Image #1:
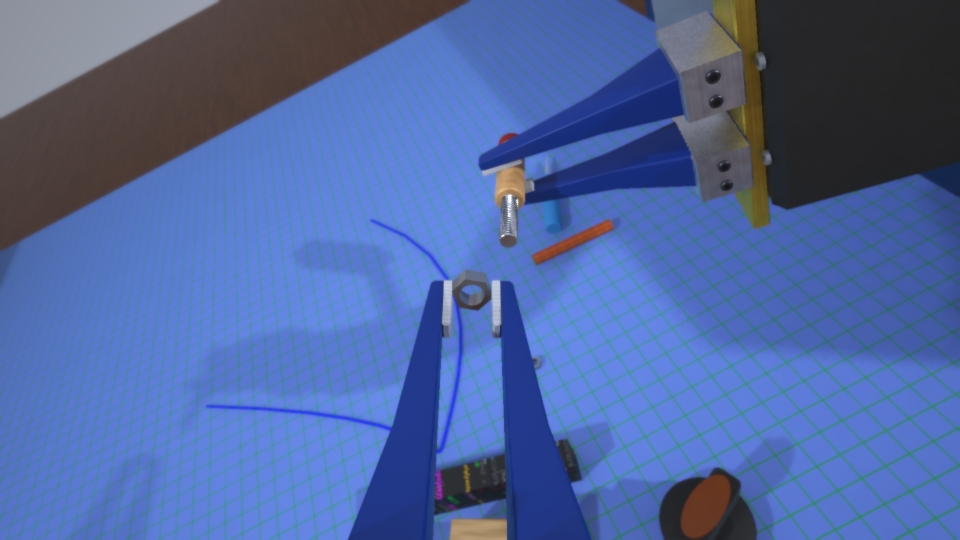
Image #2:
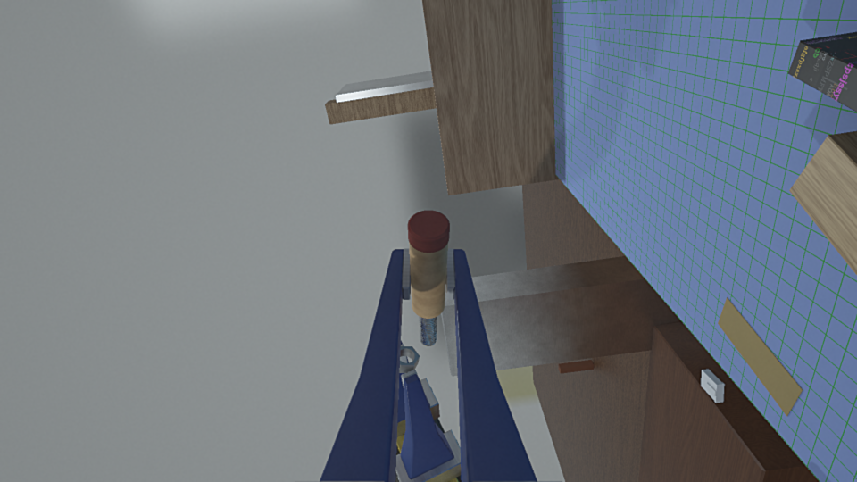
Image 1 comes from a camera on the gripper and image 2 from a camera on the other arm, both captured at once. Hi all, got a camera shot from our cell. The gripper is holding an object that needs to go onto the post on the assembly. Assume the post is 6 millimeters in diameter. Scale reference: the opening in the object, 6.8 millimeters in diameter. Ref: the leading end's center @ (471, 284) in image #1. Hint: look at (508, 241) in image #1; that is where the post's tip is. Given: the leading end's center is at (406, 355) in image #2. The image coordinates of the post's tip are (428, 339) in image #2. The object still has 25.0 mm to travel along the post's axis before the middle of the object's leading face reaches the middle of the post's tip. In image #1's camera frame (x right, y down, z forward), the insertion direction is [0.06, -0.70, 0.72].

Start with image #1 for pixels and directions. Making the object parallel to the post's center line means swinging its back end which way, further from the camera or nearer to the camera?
Further
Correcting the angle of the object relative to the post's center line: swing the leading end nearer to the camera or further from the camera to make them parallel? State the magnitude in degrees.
Nearer, 11°
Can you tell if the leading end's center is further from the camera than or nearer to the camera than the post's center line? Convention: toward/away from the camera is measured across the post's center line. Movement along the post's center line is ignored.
Nearer
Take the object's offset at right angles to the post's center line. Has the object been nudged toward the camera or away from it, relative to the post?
Toward it
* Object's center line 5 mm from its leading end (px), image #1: (471, 295)
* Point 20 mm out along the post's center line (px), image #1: (506, 286)
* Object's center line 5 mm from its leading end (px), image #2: (405, 362)
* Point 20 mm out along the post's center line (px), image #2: (427, 365)
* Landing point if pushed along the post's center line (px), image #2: (404, 322)
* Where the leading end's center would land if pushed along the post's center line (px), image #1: (477, 227)
